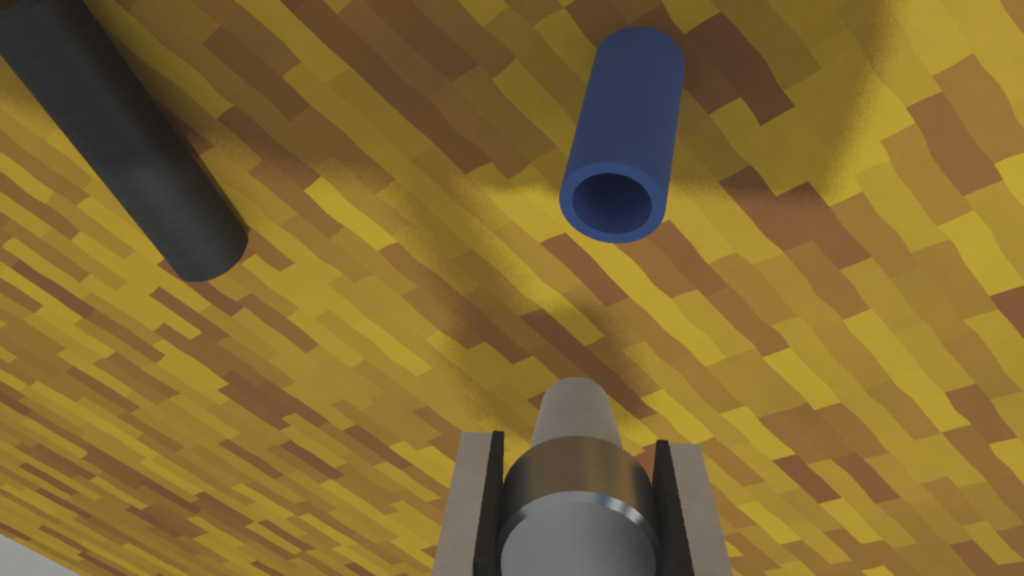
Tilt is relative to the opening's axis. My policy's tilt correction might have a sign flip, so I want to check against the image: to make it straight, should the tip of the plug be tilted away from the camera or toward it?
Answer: The tip should be tilted toward the camera.

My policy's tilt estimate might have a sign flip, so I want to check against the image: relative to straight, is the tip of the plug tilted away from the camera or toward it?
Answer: The tip is tilted away from the camera.

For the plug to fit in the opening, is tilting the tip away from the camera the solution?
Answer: No

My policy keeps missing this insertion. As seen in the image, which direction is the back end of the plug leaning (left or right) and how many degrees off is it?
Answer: Right, 5.7 degrees

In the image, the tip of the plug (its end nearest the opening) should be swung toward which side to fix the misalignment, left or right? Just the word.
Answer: right

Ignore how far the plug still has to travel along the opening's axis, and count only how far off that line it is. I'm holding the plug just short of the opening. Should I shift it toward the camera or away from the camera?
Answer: I should shift it toward the camera.

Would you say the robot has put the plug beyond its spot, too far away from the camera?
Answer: Yes
